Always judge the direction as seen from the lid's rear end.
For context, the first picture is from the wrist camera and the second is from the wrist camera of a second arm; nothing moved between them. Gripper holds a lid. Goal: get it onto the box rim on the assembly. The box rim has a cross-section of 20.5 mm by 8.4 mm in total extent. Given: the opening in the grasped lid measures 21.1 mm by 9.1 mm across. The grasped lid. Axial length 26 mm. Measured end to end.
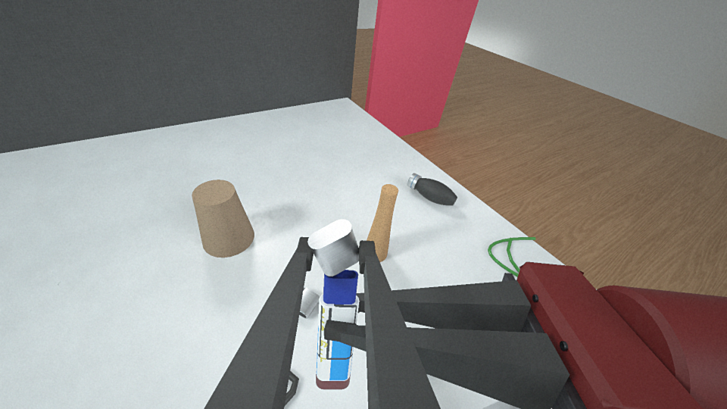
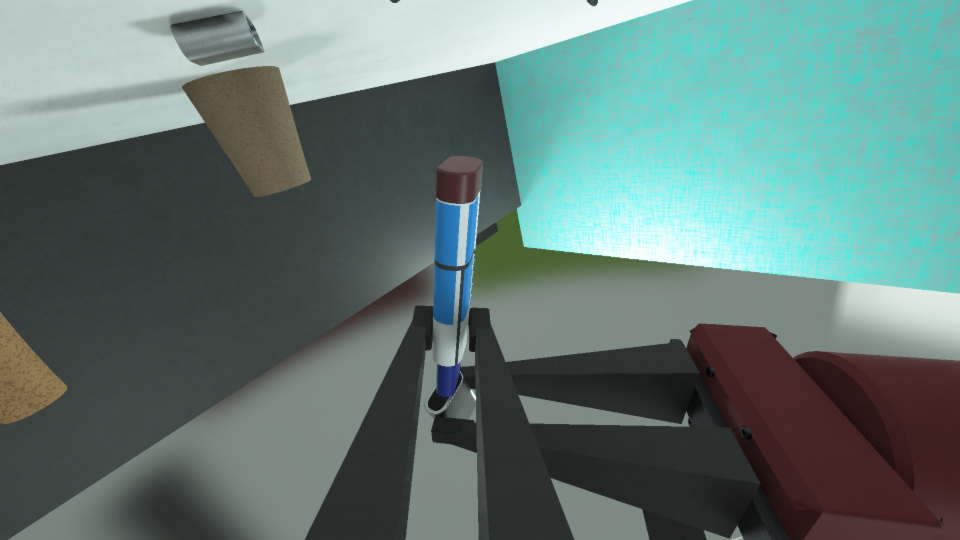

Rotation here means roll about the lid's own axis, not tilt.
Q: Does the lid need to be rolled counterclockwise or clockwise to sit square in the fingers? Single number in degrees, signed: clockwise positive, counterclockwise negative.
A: 27
